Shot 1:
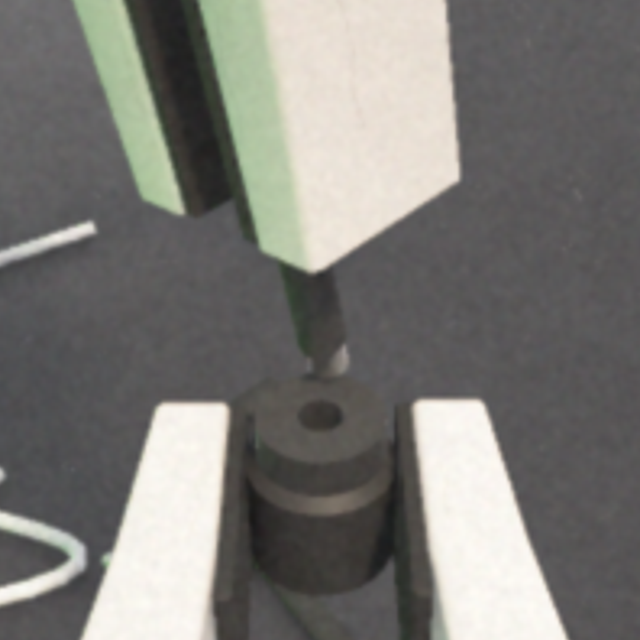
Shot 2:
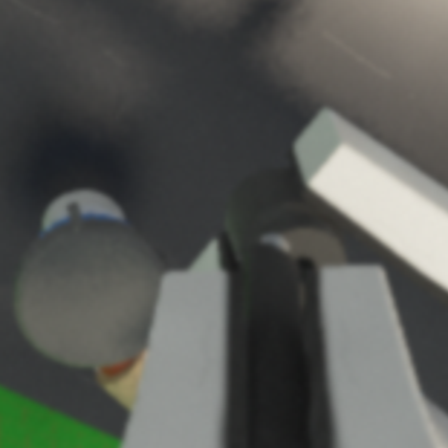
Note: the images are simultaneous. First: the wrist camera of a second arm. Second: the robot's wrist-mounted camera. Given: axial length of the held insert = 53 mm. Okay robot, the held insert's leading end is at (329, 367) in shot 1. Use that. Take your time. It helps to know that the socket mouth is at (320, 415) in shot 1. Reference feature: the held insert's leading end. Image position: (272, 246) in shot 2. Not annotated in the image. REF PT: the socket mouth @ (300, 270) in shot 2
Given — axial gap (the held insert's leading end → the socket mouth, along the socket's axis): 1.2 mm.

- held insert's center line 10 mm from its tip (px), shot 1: (314, 301)
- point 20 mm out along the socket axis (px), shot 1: (319, 282)
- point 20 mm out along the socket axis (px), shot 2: (327, 331)
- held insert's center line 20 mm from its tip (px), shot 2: (274, 317)
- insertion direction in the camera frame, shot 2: [-0.22, -0.51, 0.83]
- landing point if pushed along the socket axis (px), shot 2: (270, 243)
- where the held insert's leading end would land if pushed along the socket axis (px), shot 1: (329, 374)

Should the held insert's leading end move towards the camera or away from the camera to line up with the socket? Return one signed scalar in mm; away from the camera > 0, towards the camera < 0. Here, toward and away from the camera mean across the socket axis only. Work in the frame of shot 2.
7.3

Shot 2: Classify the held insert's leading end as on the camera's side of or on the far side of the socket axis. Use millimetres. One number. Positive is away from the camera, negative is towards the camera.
-7.3

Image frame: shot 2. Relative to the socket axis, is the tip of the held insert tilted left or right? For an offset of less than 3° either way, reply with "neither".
right

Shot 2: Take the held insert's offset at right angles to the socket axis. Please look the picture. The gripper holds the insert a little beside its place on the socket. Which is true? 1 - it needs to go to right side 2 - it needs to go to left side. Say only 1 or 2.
1

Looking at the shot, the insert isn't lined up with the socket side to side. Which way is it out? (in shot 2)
Left

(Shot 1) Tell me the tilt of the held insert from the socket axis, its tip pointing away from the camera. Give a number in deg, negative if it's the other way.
-4.3

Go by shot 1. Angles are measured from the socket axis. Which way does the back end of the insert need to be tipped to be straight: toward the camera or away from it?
The back end needs to be tipped toward the camera.

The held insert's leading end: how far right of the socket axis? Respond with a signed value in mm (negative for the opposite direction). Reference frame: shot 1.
1.1

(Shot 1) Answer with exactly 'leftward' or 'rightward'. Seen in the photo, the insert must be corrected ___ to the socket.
leftward
